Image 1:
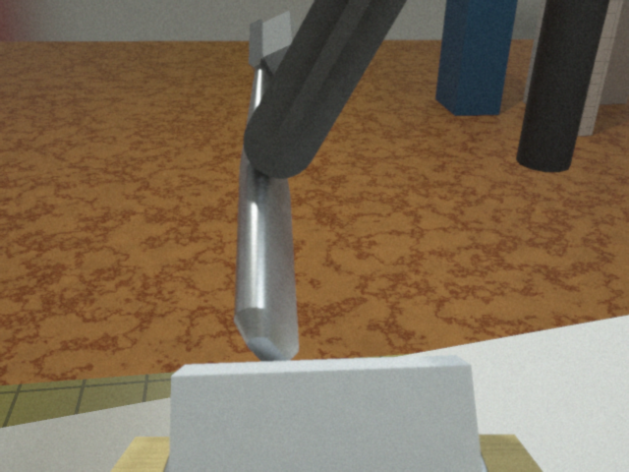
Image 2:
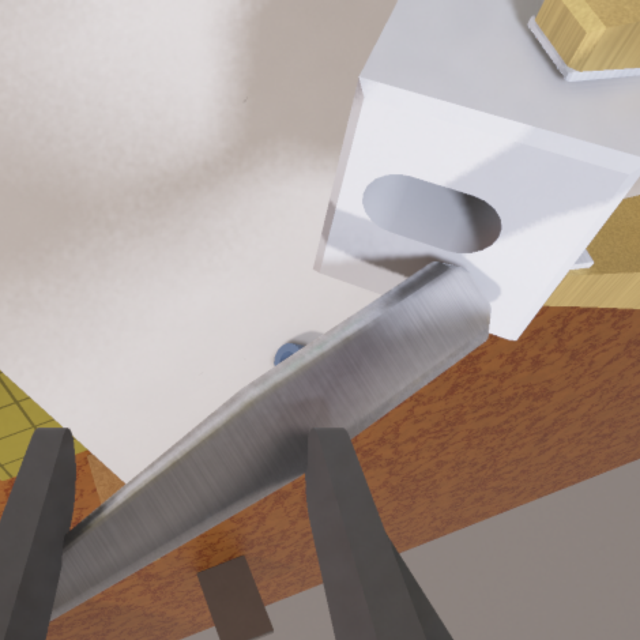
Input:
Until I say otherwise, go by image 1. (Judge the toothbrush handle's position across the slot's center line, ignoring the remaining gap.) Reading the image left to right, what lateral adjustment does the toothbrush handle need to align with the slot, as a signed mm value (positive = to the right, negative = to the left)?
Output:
+11.8 mm

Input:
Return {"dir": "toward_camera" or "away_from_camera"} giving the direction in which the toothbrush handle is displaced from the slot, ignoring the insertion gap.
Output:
{"dir": "toward_camera"}

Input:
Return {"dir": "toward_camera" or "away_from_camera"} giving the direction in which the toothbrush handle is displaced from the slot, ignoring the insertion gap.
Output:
{"dir": "toward_camera"}

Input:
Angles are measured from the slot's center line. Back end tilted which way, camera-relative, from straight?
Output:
Away from the camera.
